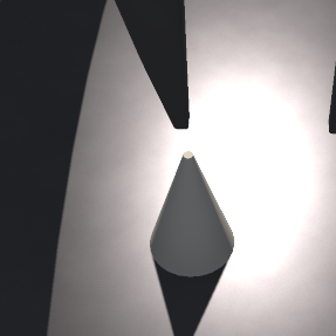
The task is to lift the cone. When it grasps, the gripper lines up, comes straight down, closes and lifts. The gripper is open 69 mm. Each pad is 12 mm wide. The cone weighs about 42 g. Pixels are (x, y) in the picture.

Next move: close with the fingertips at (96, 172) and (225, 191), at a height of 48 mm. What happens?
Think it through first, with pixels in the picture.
Way in: clear.
The fingers overlap it by 23 mm from their tips.
Width at the pads: 18 mm
Once gripped, the pads press on it about 15° from head-on.
Weight: about 42 g
Center of mass: (191, 219), 1 mm horizontally from the middle of where it's gripped
The pads can hold that.
Answer: It's held firmly, and lifts cleanly.
